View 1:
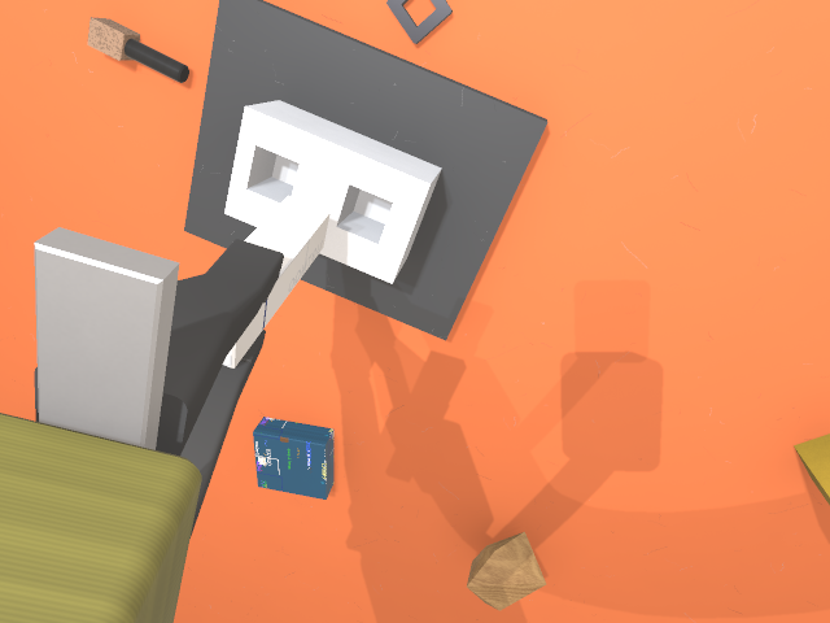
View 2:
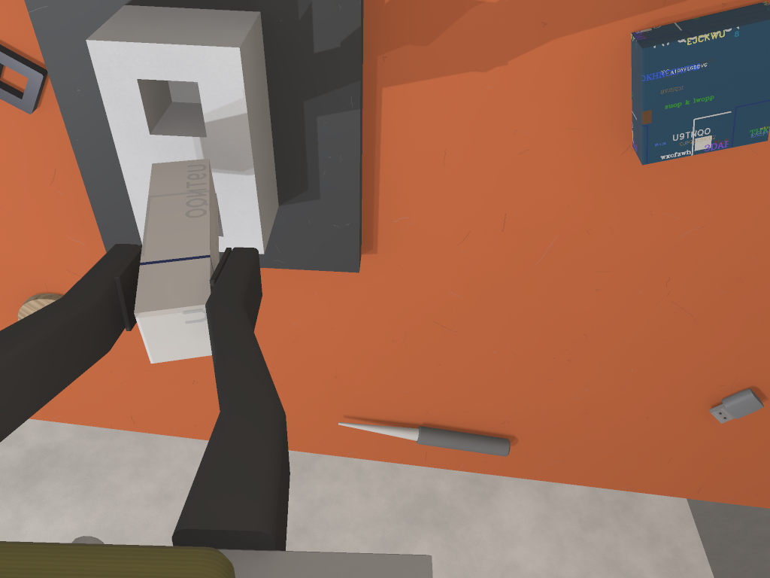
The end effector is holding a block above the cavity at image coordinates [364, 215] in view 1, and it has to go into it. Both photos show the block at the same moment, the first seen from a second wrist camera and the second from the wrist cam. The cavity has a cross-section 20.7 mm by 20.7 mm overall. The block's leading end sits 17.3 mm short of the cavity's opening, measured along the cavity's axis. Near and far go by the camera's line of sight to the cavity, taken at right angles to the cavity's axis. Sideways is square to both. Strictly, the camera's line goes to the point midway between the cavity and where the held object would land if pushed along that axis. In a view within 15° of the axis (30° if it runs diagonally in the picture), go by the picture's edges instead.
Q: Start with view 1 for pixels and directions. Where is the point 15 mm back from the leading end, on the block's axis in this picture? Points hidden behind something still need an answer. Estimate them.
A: [291, 239]
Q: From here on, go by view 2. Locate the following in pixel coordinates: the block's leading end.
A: [186, 183]
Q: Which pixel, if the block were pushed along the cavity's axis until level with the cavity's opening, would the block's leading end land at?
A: [199, 158]
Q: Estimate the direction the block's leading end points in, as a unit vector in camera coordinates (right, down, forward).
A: [-0.21, -0.65, 0.73]
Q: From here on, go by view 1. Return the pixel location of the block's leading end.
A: [307, 221]
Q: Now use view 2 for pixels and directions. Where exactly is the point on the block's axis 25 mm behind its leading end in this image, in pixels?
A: [184, 224]
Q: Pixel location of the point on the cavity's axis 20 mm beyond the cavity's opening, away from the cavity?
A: [155, 136]
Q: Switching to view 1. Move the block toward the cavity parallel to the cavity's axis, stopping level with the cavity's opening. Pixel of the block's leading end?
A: [320, 210]
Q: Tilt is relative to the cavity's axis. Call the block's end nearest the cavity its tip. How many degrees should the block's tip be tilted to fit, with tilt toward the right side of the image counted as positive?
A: -5°
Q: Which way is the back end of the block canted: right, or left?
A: It's canted left.
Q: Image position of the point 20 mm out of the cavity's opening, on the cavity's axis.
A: [351, 227]
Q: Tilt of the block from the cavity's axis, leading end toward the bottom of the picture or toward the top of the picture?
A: Up
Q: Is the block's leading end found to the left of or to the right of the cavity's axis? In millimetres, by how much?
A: 20.1 mm left
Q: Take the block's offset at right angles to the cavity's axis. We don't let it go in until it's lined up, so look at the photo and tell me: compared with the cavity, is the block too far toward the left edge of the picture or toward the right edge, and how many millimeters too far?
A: Toward the left edge, 20.1 mm
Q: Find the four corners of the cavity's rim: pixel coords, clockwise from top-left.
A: [349, 184], [393, 202], [378, 244], [336, 226]
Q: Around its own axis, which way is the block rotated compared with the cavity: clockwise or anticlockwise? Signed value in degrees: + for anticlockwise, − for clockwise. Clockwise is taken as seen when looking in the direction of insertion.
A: 1
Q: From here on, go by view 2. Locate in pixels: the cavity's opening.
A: [173, 109]
